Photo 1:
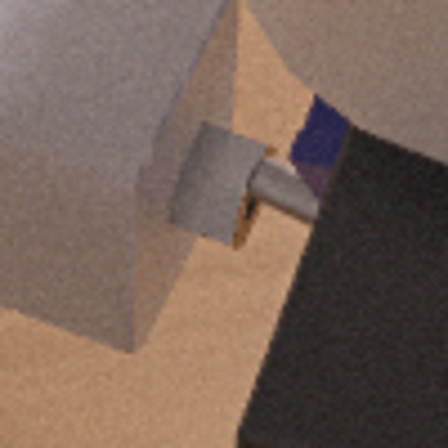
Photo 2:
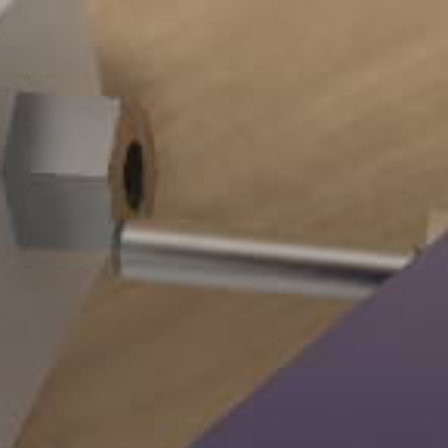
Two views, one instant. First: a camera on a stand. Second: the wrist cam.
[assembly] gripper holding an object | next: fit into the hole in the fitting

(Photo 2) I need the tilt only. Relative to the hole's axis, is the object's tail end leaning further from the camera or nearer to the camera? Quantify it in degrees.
6° further

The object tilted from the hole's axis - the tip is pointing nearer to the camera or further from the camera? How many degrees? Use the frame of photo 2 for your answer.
6° nearer

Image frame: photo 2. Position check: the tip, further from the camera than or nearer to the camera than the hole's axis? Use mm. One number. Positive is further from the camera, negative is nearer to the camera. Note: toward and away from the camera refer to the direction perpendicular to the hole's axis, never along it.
-4

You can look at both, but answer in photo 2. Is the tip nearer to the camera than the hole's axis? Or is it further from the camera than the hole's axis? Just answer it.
Nearer

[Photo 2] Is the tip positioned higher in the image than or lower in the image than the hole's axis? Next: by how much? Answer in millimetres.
4 mm lower

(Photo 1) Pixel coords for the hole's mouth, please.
(254, 197)

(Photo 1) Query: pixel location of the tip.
(254, 172)

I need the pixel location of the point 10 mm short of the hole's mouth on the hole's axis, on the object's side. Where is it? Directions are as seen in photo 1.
(361, 236)

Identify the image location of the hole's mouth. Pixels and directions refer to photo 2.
(133, 176)

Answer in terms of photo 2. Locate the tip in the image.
(116, 246)

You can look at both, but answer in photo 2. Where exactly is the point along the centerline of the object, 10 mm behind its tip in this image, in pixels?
(289, 263)

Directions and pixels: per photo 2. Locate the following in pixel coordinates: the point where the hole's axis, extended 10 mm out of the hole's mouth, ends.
(297, 186)

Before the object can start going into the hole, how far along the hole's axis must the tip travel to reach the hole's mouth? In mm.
0 mm

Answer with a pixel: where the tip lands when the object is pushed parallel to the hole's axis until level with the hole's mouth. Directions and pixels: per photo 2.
(110, 245)

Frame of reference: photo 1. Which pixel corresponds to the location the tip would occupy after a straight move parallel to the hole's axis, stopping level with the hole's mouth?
(250, 171)
